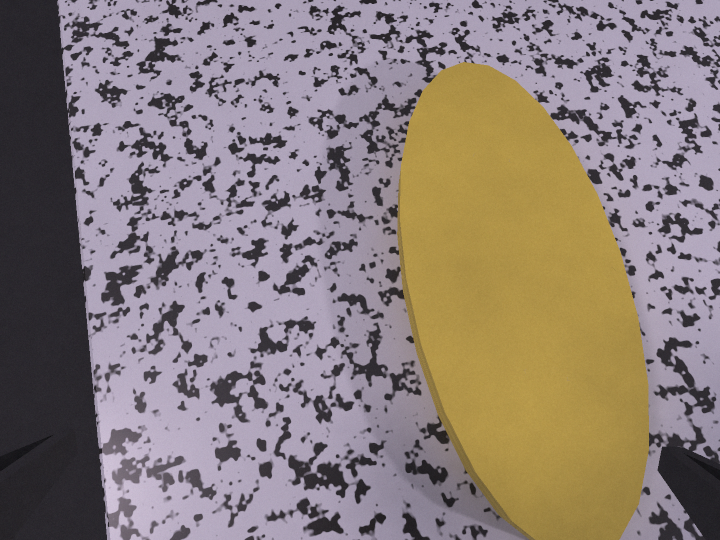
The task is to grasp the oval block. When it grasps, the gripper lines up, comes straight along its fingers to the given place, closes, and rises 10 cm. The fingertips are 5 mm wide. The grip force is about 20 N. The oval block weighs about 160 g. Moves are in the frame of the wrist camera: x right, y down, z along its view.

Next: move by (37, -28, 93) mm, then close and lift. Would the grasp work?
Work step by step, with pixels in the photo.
Open fingertips: (321, 277) and (606, 284)
Their height above the table: 13 mm
Way in: a finger hits the oval block at (618, 294).
Answer: No
